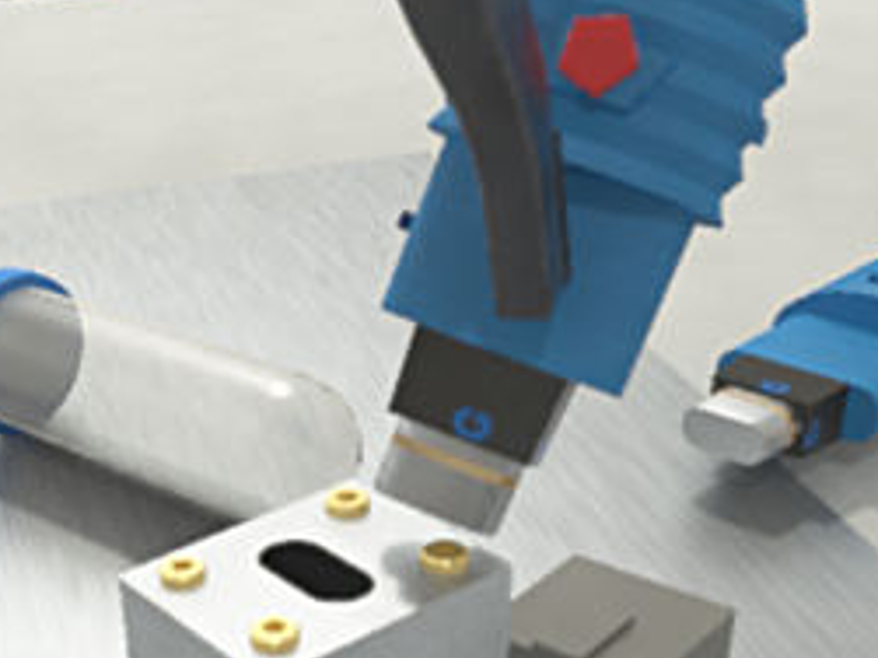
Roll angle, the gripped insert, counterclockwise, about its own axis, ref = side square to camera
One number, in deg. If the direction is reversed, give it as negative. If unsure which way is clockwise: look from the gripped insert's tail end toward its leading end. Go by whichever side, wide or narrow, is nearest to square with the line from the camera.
-9

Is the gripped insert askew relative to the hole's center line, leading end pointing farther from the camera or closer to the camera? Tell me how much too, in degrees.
22 degrees closer

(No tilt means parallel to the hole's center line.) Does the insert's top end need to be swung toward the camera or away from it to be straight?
The top end needs to be swung toward the camera.

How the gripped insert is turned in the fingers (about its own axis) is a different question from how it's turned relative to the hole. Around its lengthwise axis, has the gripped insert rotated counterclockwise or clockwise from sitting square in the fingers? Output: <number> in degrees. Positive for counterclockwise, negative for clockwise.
-12

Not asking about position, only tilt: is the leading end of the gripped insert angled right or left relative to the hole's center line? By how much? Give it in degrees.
22 degrees left

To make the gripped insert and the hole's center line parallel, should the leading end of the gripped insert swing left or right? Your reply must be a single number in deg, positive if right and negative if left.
22

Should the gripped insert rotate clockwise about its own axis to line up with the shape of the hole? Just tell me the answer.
yes

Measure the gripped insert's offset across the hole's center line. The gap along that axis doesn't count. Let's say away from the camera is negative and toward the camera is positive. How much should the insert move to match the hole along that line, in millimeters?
+5.2 mm

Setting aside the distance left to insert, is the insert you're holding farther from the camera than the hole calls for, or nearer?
Farther

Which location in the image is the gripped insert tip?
[433, 513]

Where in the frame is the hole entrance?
[314, 570]

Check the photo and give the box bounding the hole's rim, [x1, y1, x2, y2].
[256, 539, 375, 604]

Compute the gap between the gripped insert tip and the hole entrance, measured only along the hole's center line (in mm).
4.5

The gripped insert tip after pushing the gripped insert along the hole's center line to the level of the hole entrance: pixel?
[432, 546]
